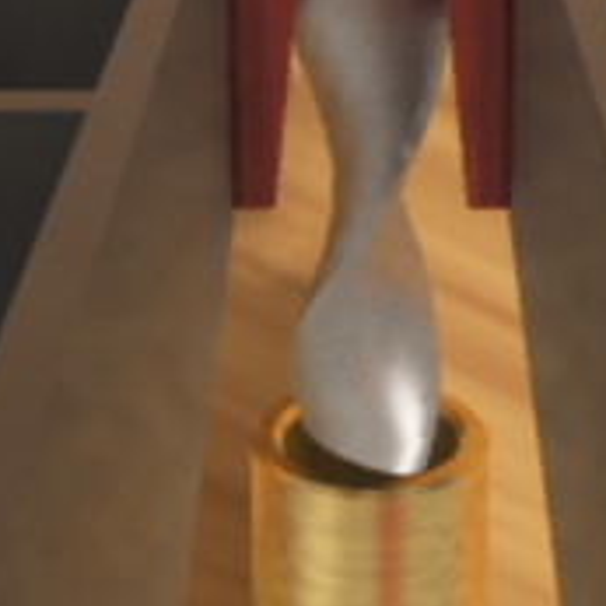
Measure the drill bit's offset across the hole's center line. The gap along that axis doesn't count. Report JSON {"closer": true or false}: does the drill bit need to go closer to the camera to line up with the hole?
{"closer": false}
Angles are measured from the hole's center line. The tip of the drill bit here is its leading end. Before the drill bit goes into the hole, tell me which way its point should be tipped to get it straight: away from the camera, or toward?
Toward
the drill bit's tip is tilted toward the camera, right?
no
